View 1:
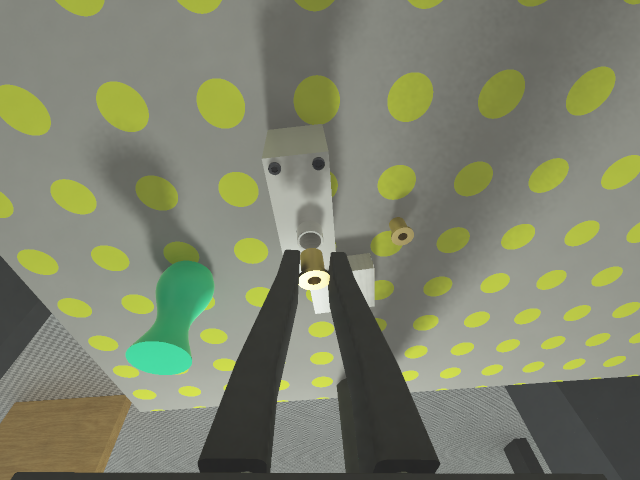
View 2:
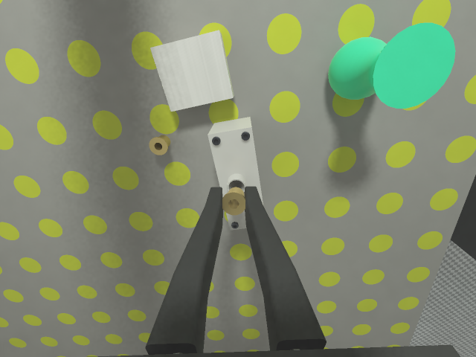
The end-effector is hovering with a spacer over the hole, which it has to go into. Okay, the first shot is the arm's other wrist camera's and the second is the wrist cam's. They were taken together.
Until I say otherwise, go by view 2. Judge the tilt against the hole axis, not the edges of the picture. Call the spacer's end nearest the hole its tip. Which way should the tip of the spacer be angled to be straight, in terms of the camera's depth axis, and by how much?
Toward the camera, 8°
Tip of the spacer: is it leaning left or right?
Right.
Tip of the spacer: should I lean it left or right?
Left.
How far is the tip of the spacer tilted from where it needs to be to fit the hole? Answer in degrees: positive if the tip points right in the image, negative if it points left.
+4°
